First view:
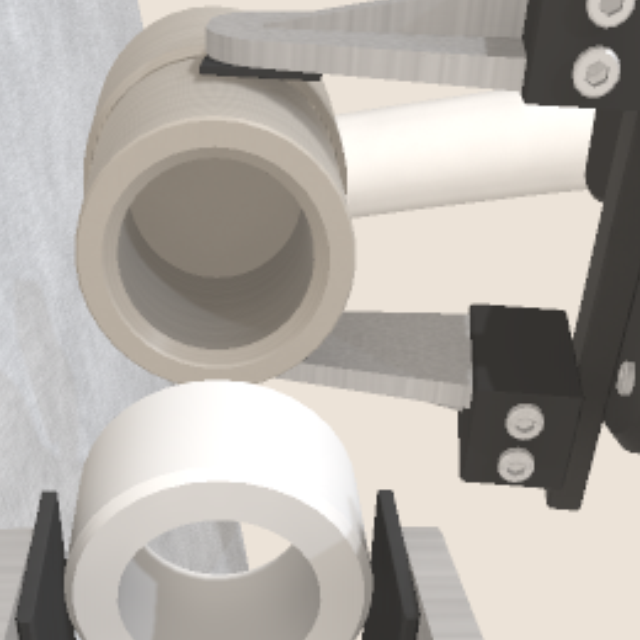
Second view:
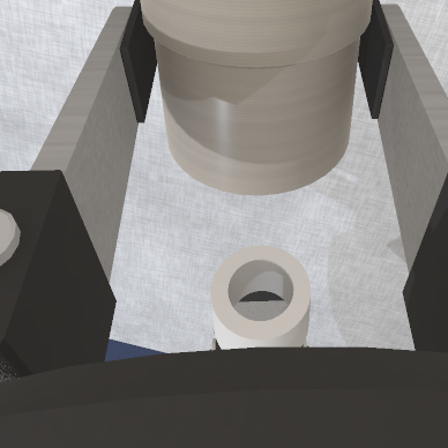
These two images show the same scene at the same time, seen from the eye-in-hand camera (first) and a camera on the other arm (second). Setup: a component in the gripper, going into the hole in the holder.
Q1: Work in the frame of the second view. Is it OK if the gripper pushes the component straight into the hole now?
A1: Yes. It's lined up and straight, so guide it straight in.
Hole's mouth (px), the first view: (216, 265)
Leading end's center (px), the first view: (219, 504)
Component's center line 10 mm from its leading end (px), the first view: (219, 567)
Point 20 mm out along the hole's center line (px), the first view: (216, 331)
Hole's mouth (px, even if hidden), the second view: (259, 126)
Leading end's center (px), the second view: (260, 288)
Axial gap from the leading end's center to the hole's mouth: 0.0574 m
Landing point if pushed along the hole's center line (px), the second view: (259, 126)
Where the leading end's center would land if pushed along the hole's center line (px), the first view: (217, 265)
